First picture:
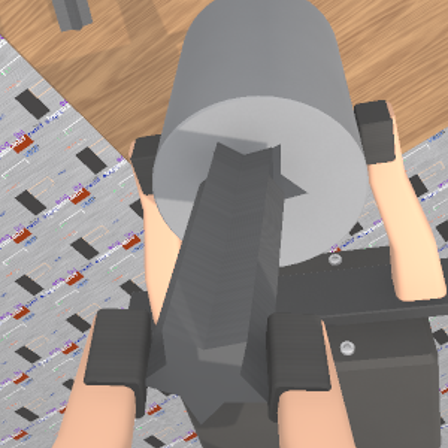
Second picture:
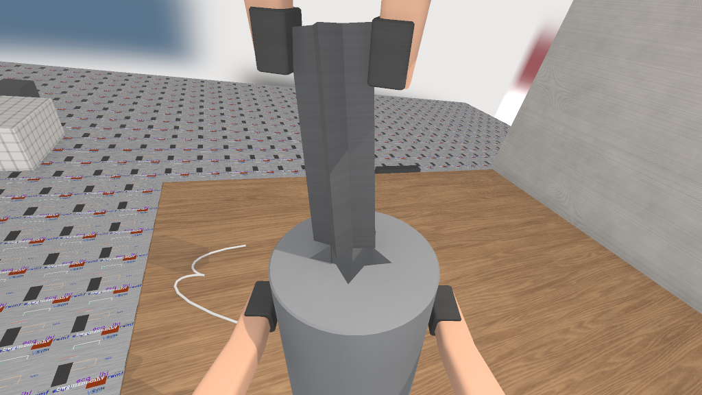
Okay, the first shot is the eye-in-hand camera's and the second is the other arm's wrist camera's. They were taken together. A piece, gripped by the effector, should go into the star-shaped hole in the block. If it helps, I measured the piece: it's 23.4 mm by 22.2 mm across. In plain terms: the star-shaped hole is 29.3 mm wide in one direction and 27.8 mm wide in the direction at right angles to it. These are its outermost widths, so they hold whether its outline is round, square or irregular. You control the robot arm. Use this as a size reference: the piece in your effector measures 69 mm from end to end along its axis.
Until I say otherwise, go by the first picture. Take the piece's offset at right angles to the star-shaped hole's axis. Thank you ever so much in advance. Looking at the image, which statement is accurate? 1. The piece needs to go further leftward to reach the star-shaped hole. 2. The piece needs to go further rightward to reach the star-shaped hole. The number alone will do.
2
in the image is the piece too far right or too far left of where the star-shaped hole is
too far left
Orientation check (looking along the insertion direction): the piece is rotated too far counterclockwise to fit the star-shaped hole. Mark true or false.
False
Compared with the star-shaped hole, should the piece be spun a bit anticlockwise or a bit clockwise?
anticlockwise
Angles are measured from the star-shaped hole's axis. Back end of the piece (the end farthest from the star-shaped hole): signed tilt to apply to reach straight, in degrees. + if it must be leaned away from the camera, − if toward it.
5.5°
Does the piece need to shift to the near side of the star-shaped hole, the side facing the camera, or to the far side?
far
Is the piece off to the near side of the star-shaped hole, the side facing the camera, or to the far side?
near
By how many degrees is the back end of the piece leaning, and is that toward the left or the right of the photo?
4.6°, toward the left.
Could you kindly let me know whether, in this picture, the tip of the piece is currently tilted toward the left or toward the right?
The tip is tilted toward the right.
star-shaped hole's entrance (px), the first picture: [253, 184]
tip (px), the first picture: [242, 176]
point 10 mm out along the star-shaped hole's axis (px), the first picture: [252, 207]
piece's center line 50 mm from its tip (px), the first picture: [217, 304]
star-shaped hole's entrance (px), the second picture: [351, 251]
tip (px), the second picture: [346, 238]
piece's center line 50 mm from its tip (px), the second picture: [338, 98]
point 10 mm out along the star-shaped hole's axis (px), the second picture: [351, 229]
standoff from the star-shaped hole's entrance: 2 mm
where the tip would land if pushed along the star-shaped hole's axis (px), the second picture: [346, 242]
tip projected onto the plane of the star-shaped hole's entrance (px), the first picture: [242, 172]
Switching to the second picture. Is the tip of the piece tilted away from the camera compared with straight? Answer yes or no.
no
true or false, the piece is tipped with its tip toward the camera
true
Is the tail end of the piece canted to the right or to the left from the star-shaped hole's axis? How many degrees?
left, 3.2°
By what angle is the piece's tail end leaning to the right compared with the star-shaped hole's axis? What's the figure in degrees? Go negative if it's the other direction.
-3.2
